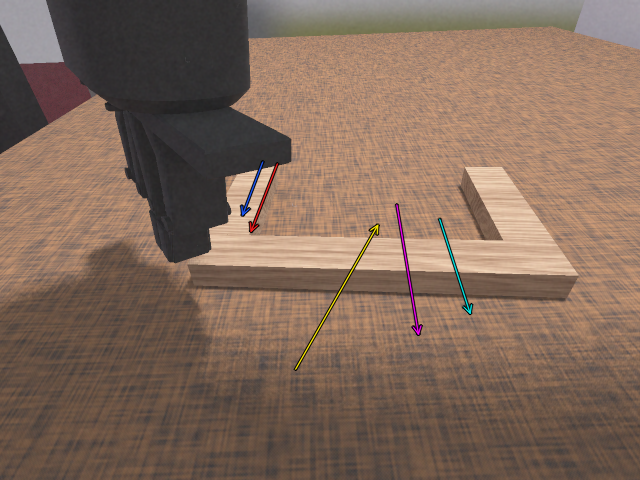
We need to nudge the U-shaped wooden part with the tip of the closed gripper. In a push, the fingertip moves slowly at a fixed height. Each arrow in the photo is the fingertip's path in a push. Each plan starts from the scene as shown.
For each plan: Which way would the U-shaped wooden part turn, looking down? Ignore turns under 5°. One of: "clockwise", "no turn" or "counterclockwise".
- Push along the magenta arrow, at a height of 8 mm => clockwise
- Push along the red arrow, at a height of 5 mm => counterclockwise
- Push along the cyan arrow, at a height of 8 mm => clockwise
